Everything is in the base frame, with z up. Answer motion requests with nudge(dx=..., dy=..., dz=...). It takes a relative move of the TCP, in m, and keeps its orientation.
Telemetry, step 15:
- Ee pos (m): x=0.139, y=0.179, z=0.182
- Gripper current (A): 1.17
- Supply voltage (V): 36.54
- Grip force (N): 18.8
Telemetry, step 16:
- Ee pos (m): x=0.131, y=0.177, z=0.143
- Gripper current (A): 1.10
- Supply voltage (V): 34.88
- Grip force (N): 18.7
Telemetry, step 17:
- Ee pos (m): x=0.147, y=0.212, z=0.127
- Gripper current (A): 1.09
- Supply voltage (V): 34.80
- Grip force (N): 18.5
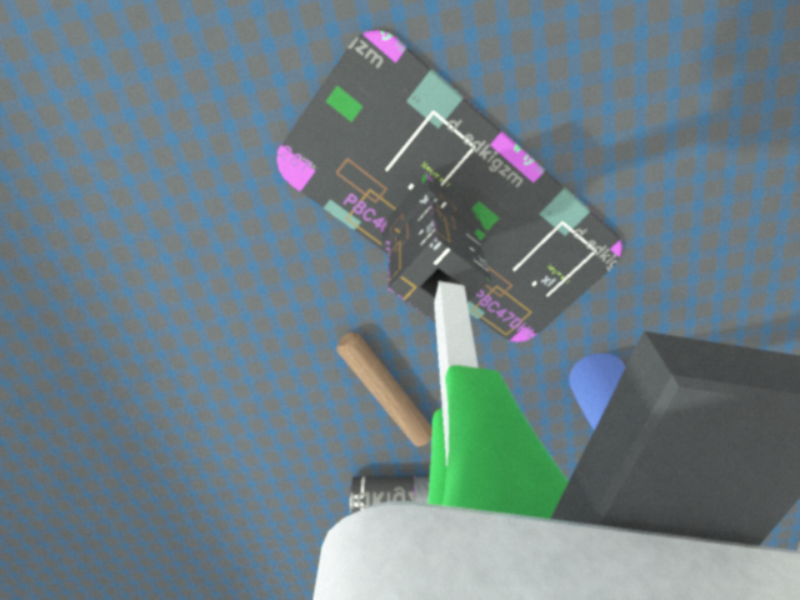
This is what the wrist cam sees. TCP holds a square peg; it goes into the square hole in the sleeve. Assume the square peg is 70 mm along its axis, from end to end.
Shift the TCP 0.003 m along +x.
nudge(dx=0.003, dy=0.000, dz=0.000)
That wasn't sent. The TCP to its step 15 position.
nudge(dx=-0.008, dy=-0.033, dz=0.055)
